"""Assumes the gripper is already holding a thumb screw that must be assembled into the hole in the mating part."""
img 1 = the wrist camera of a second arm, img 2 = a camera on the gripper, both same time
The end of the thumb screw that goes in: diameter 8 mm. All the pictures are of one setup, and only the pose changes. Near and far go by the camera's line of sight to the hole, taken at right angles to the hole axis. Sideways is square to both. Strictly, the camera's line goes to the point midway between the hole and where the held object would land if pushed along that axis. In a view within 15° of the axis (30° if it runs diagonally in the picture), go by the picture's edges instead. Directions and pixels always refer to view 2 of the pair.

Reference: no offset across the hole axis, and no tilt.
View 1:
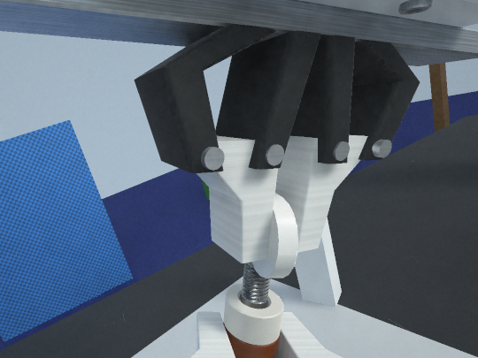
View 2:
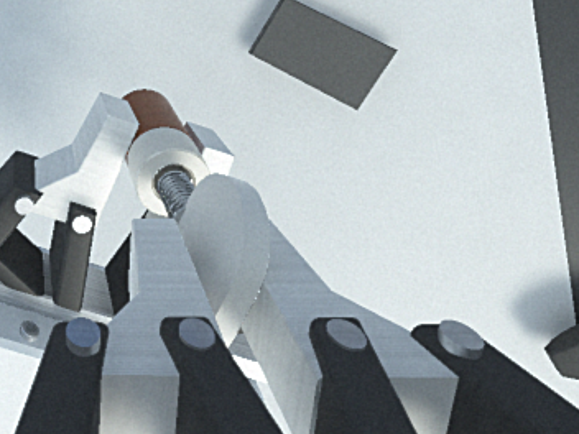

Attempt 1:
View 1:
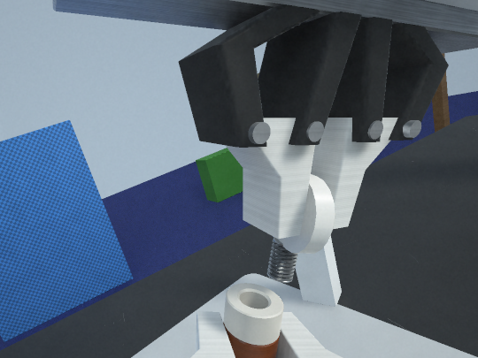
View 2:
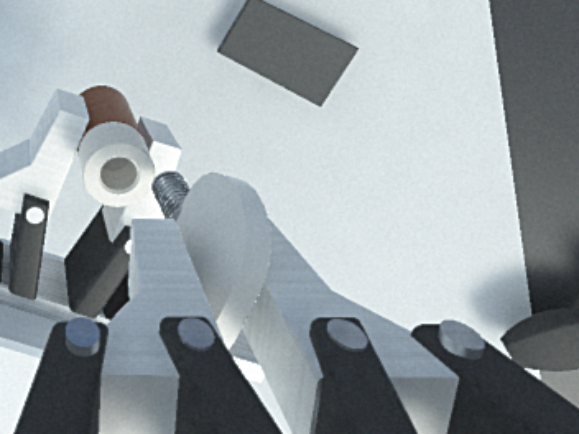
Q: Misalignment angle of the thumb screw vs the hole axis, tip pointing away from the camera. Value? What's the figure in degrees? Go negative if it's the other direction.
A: -1.1
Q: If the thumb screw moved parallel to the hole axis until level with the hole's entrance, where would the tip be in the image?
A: (162, 172)

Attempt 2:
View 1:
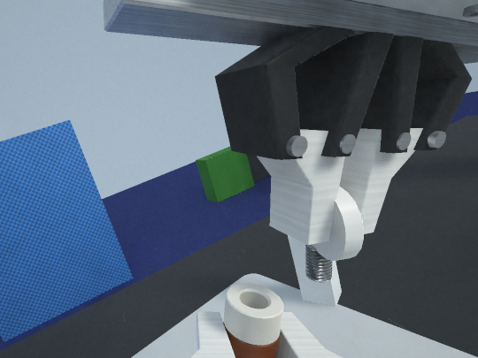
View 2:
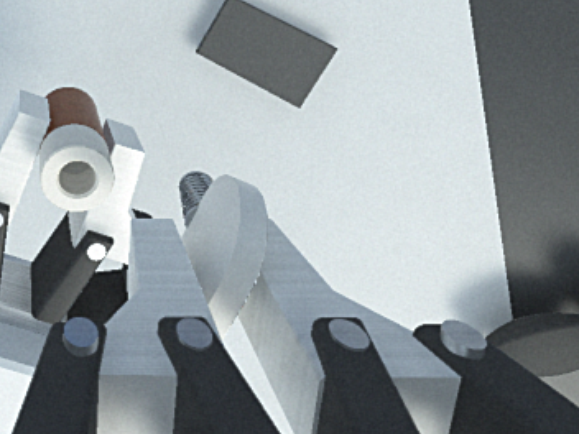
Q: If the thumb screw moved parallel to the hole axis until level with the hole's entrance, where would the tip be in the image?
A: (193, 179)

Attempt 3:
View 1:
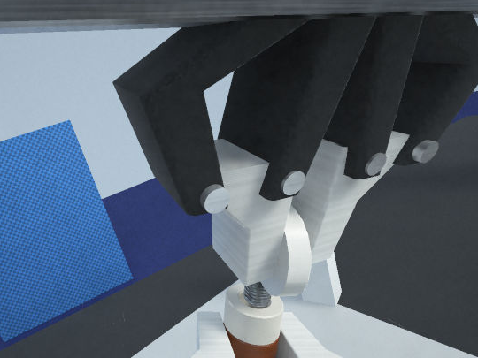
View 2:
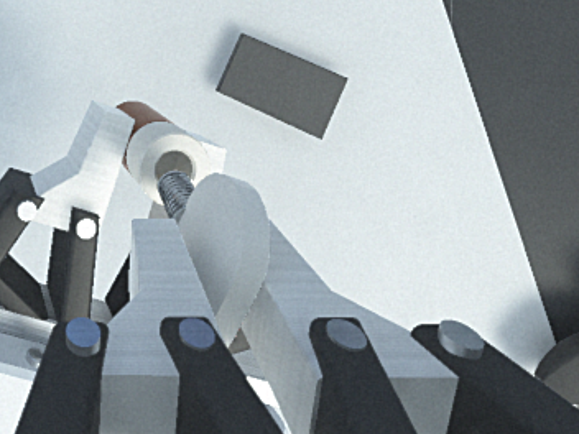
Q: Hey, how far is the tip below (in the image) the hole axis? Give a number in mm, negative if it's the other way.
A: 2.4
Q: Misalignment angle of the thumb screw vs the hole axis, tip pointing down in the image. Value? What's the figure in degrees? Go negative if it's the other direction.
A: -12.1
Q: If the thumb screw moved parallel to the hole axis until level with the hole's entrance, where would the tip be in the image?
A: (169, 180)

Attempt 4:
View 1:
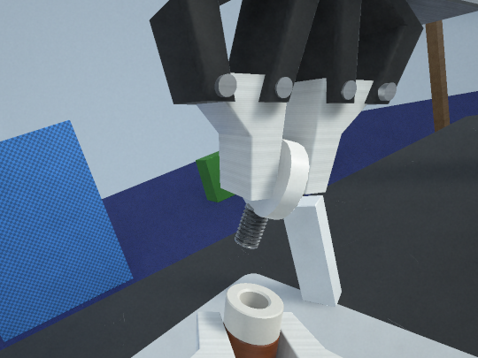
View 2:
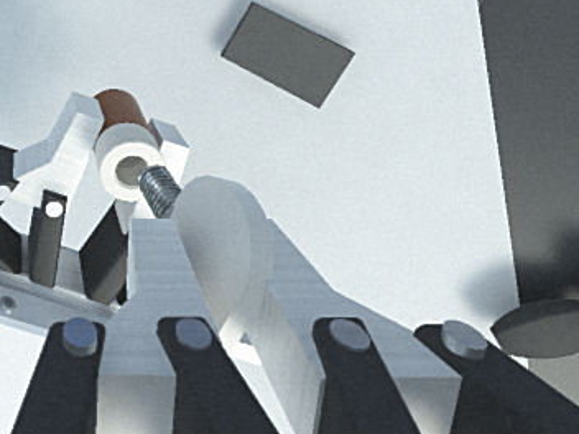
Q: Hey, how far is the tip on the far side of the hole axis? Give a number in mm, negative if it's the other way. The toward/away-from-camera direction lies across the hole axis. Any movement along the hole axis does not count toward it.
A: -7.2
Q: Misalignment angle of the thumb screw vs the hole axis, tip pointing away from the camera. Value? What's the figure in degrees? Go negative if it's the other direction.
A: -9.4
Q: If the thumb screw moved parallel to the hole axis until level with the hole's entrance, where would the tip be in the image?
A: (139, 143)
